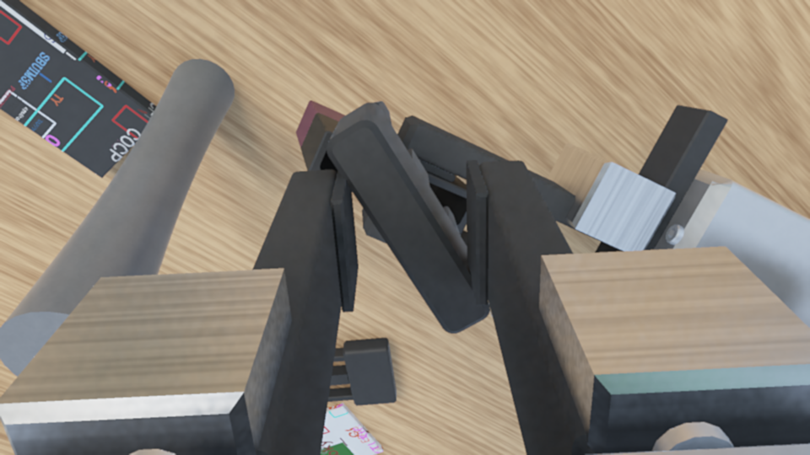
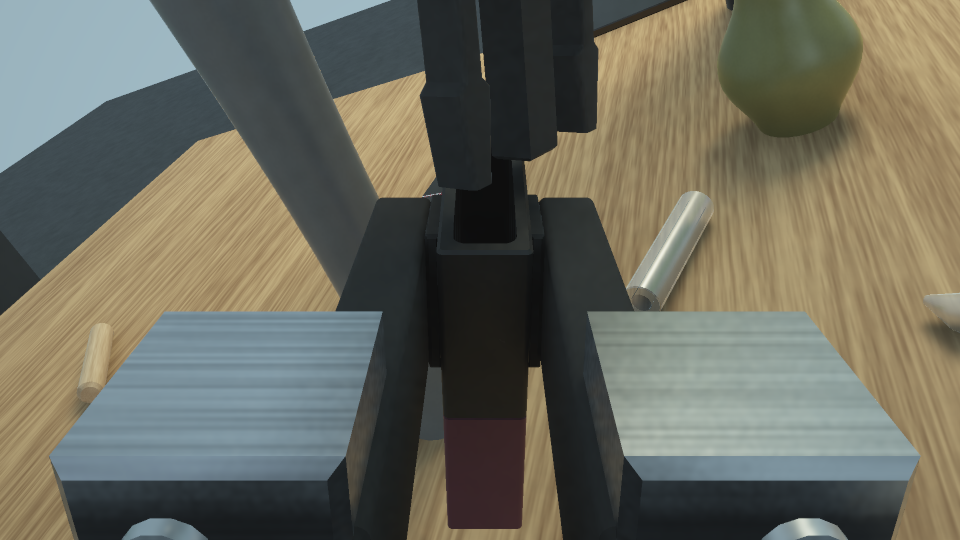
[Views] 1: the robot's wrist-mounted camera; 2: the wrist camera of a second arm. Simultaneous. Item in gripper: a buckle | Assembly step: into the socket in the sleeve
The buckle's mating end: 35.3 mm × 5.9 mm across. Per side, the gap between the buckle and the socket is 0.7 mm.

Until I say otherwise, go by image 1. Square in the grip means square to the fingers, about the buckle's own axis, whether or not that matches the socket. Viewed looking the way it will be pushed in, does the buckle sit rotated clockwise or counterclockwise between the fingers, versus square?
counterclockwise
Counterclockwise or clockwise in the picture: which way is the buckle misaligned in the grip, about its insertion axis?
counterclockwise
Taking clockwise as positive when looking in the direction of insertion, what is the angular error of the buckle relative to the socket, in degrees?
33°
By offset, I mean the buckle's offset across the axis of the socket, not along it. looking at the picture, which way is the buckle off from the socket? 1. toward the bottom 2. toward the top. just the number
2
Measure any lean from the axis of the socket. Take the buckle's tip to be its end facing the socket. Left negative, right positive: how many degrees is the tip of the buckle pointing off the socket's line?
12°
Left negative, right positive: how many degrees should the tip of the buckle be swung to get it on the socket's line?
-12°
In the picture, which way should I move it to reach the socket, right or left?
left
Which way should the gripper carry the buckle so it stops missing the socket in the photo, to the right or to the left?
It should carry it to the left.
